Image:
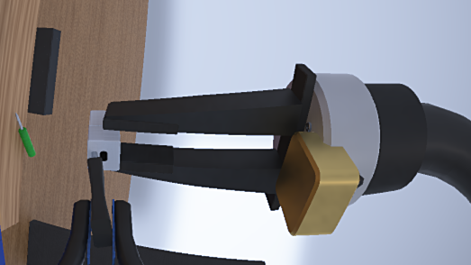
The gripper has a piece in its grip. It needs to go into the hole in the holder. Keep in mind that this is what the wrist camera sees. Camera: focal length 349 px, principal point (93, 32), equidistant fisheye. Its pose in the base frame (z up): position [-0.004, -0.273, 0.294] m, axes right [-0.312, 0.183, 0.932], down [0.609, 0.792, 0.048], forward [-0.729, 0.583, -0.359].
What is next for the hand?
Tilt the piece's tail end 4° left and 7° away from the camera, pivoting on its tip. Roll it 7° clockwise, as seen from its tail end. Move the piece 4 mm right. Then guide it straight in.
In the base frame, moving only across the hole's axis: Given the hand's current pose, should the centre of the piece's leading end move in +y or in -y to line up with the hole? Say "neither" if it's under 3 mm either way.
neither
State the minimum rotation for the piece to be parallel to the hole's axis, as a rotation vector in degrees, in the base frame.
[0, 5, 6]
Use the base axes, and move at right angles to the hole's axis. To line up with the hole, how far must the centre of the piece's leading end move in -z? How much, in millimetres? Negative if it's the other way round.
-4
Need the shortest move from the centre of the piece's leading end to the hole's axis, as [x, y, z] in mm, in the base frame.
[-1.2, 1.0, 4.2]
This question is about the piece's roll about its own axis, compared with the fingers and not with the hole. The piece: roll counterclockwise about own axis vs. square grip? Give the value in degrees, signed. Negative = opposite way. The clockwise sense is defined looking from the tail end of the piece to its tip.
7
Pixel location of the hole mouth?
(103, 156)
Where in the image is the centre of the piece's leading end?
(94, 156)
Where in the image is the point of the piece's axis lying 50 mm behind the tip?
(100, 217)
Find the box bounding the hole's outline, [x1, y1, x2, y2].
[99, 151, 107, 161]
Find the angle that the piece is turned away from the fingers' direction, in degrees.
11°
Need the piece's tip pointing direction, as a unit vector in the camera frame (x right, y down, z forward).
[-0.04, -0.13, 0.99]
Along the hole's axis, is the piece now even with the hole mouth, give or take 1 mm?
yes
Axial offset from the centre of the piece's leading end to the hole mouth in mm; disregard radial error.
1 mm
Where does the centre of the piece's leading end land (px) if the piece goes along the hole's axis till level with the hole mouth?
(94, 155)
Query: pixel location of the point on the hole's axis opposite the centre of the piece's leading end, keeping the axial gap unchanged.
(103, 156)
